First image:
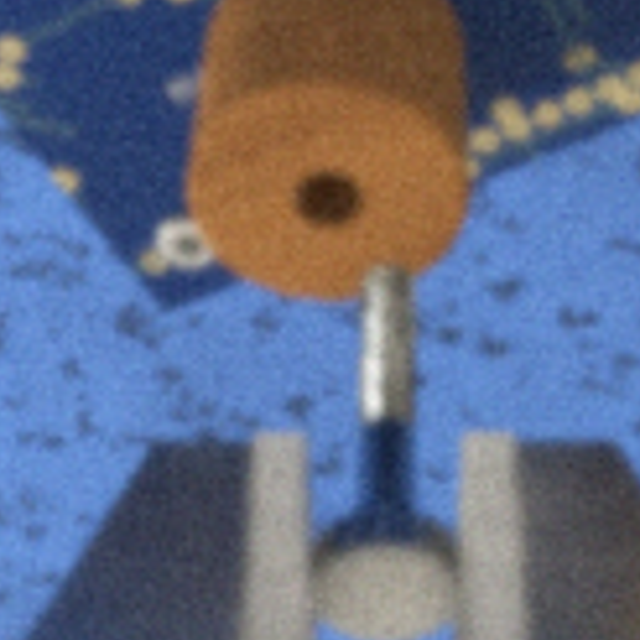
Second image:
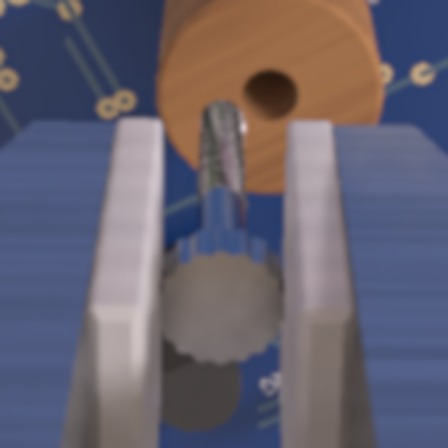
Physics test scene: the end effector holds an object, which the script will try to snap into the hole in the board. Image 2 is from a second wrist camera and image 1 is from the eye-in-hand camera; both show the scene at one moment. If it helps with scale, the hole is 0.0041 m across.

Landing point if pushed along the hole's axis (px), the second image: [222, 80]
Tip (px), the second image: [221, 118]
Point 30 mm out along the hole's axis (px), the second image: [281, 334]
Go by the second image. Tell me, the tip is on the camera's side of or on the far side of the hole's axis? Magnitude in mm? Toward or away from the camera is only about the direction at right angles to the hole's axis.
1.2 mm to the camera's side
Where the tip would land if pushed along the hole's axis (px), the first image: [388, 214]
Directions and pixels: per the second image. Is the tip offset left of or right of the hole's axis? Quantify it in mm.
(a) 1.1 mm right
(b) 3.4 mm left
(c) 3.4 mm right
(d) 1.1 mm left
b
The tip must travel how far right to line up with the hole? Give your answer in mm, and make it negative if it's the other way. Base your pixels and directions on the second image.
3.4
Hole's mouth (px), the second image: [270, 95]
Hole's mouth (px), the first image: [328, 199]
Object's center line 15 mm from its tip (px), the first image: [386, 479]
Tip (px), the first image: [388, 283]
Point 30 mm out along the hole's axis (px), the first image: [314, 609]
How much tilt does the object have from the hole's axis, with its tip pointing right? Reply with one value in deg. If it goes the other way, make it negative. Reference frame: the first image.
0
